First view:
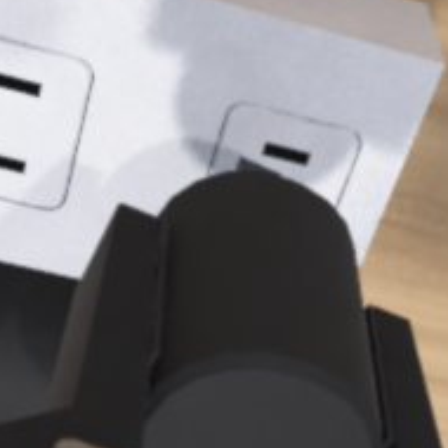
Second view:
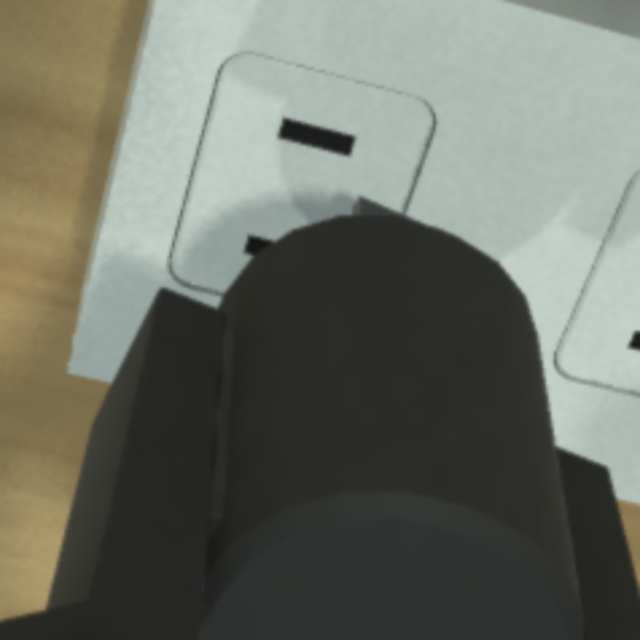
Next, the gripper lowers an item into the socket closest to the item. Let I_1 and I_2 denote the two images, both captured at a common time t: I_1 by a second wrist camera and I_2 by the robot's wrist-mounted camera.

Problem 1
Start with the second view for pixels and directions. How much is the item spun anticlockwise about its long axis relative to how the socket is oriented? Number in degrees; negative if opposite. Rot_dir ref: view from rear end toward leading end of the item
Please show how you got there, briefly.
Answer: Across its leading end, its midline runs from [324, 255] to [386, 281]
Matched to the socket, that would run from [322, 260] to [388, 276]
So it's rolled about 10° clockwise
Answer: -10
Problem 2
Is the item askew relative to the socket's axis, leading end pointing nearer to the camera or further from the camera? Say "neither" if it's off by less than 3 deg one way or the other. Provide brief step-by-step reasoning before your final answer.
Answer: If it were straight, the item would be seen about 32° from end-on
It's seen about 31° from end-on
Its rear end leans 32 - 31 = 1° nearer to the camera, so its leading end points further from the camera
Answer: neither
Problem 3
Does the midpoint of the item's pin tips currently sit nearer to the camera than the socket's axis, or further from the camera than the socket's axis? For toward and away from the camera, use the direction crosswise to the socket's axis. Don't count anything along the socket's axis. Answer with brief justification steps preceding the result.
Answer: The second view: leading end at [355, 268], socket at [298, 196]
The first view: leading end at [238, 203], socket at [273, 190]
Let g be the gap along the axis, d the offset away from the second view's camera, and s the offset to the right in the second view
s ≈ 5.3 mm
In the second view it looks 6.4 mm out along the axis: 0.49 g + 0.87 d - 0.03 s = 6.4
In the first view it looks 1.5 mm out along the axis: 0.52 g - 0.85 d - 0.06 s = 1.5
Solving: g = 8.2 mm, d = 2.9 mm
Answer: further
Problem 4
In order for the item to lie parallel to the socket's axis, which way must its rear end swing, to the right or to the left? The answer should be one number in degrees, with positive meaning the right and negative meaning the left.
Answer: 0
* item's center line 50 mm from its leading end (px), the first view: [242, 445]
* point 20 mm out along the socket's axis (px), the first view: [278, 267]
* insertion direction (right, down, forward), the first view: [-0.02, -0.64, 0.77]
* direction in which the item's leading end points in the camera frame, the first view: [-0.02, -0.65, 0.76]
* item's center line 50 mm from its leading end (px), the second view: [365, 638]
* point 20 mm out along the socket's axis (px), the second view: [296, 313]
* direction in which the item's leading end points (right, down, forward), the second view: [-0.02, -0.65, 0.76]
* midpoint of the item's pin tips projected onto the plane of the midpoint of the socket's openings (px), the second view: [354, 222]
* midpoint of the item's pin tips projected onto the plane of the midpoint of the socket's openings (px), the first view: [237, 173]
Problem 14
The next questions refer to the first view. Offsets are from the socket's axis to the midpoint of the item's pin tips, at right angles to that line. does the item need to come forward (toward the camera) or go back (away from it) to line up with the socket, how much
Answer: back, 3.1 mm
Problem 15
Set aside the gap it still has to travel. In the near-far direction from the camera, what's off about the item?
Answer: It's too near the camera.
